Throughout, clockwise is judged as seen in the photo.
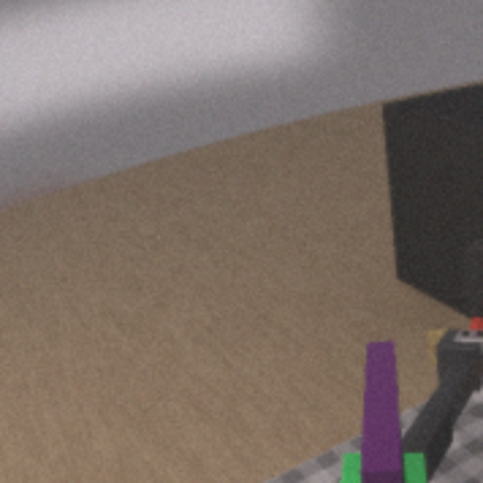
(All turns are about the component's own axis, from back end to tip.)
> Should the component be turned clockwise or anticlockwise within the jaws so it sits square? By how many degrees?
5 degrees clockwise
